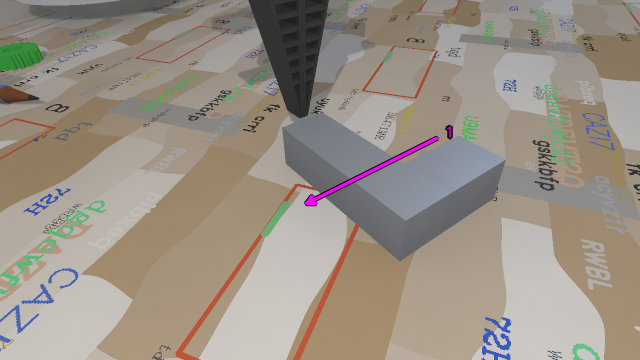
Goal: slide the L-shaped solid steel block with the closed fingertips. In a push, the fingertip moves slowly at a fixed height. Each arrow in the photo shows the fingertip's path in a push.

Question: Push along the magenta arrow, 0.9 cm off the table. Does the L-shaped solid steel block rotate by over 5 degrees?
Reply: Yes.
